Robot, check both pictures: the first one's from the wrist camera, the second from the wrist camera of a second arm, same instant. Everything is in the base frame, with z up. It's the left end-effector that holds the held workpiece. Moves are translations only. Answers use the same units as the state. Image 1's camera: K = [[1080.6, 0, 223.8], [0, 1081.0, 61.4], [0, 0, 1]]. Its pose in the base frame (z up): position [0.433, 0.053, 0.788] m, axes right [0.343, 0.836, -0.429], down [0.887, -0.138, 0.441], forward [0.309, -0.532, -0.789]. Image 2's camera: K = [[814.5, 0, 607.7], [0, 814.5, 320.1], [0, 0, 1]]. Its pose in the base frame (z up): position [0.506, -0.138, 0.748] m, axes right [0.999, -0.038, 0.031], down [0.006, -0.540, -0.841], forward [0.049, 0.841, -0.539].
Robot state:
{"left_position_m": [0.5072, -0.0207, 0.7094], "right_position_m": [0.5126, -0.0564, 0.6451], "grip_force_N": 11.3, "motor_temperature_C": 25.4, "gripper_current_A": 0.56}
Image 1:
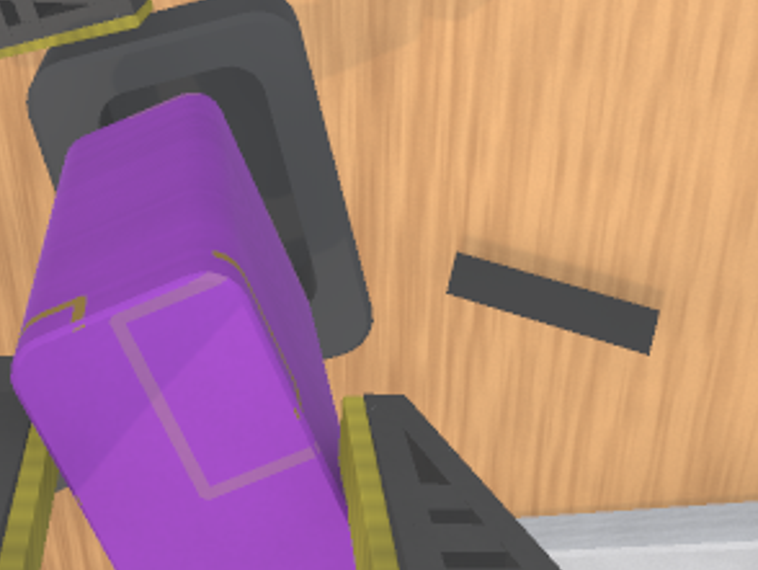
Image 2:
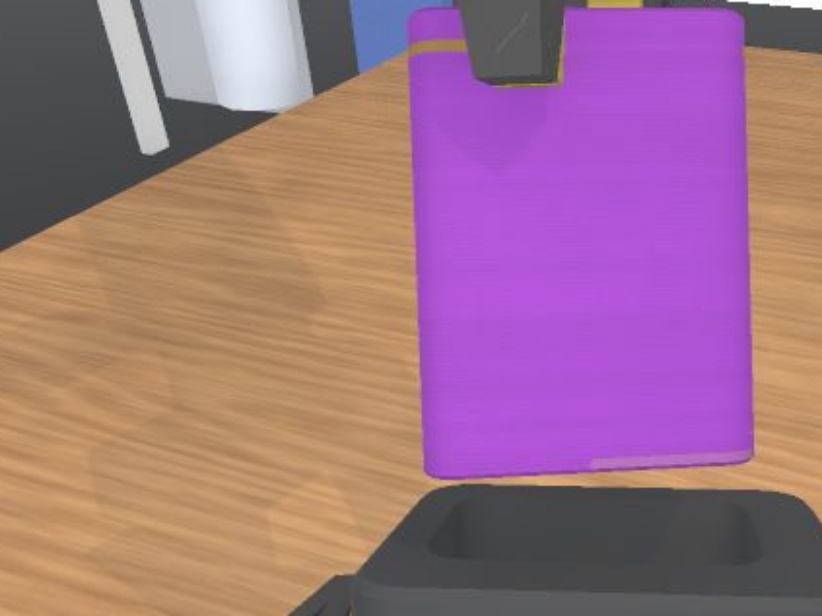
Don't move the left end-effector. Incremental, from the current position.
[0.0000, 0.0000, 0.0000]
